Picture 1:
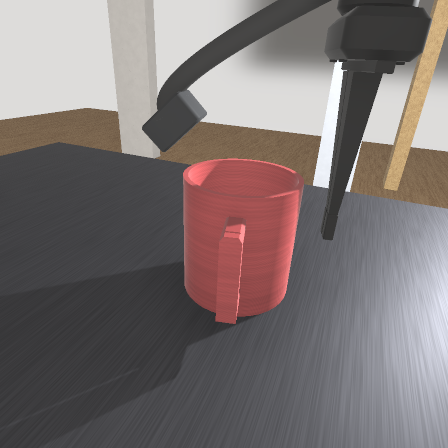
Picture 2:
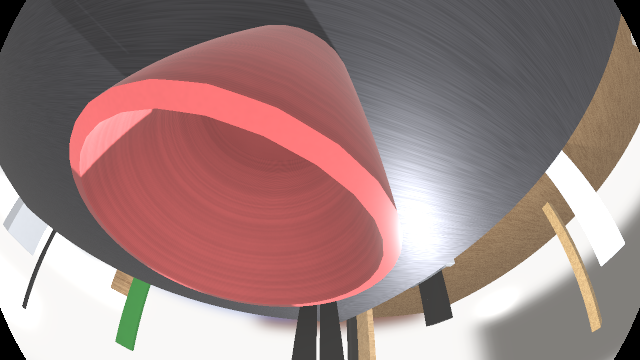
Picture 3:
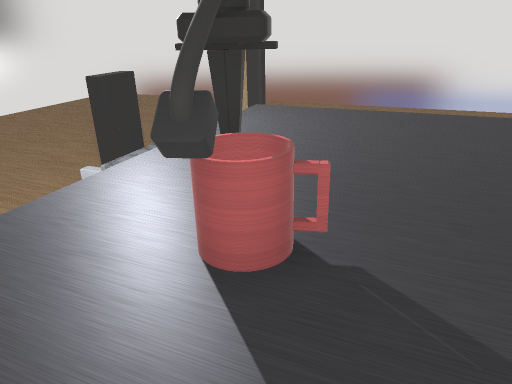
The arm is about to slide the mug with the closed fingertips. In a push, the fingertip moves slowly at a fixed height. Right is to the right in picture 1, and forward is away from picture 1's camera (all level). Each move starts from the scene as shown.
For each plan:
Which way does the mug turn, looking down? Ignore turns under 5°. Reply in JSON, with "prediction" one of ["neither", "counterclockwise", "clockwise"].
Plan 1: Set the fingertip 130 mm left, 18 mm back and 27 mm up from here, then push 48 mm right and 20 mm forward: {"prediction": "clockwise"}
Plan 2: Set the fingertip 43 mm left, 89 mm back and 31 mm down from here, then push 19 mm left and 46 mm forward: {"prediction": "neither"}
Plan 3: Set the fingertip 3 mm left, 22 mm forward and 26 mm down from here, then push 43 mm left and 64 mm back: {"prediction": "clockwise"}
